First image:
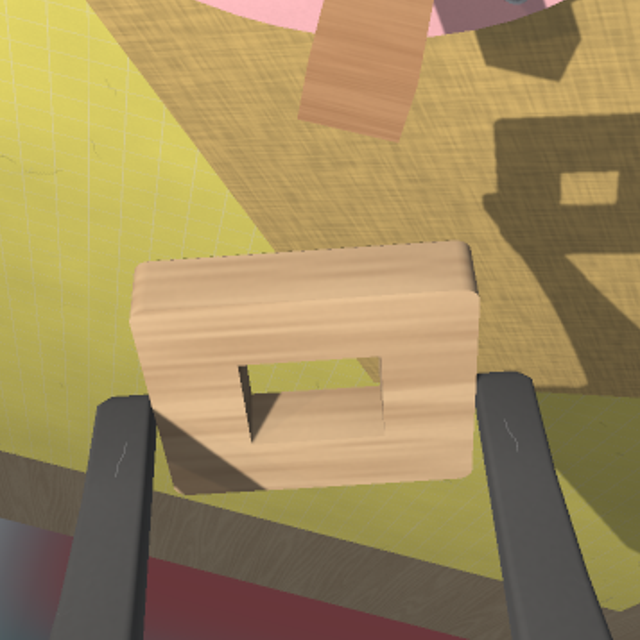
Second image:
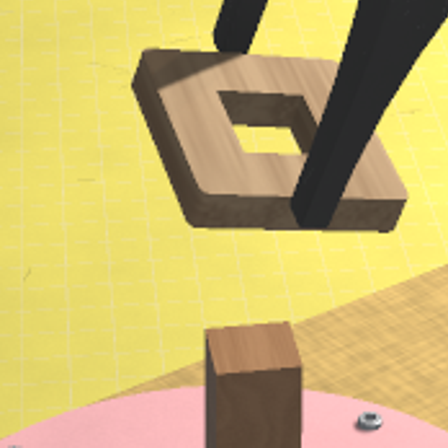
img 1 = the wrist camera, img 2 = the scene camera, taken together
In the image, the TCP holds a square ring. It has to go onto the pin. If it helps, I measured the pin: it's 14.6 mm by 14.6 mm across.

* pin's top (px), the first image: (355, 103)
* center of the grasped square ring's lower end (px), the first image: (311, 351)
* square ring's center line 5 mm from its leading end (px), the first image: (313, 386)
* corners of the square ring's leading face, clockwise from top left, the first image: (131, 260), (471, 237), (464, 427), (178, 445)
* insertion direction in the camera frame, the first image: [0.21, -0.81, 0.54]
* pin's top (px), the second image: (253, 347)
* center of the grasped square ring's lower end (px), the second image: (260, 156)
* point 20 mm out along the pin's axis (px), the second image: (254, 241)
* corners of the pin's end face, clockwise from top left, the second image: (205, 328), (289, 321), (303, 366), (216, 374)
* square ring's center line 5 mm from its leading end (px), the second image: (270, 132)
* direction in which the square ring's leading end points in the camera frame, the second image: [-0.34, 0.84, 0.42]
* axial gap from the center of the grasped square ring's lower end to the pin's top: 36.3 mm
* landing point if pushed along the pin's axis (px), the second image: (258, 351)
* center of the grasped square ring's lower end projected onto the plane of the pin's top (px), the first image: (365, 102)

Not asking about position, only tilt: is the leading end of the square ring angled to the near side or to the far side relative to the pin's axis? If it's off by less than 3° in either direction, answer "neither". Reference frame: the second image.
far side

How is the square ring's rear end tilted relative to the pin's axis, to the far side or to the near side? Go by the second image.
near side

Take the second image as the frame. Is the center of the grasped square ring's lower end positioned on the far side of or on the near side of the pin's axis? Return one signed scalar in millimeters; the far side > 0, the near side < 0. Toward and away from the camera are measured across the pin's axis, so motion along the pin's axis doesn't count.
-1.3

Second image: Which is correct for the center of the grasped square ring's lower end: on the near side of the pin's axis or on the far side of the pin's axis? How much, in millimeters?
near side, 1.3 mm

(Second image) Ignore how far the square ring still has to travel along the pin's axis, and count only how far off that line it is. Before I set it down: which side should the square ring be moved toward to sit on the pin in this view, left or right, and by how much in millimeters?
Left, 0.9 millimeters

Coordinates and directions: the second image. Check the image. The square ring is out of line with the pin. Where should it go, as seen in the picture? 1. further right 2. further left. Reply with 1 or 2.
2

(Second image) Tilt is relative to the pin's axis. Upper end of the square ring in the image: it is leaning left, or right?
right

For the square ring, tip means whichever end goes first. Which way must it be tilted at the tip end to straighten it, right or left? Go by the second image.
right

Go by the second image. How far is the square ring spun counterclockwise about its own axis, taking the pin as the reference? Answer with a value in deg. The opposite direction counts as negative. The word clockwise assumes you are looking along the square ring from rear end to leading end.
11.2

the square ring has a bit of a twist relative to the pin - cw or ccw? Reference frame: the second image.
ccw

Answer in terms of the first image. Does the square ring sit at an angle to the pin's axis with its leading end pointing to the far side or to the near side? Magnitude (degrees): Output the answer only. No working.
far side, 15.6°
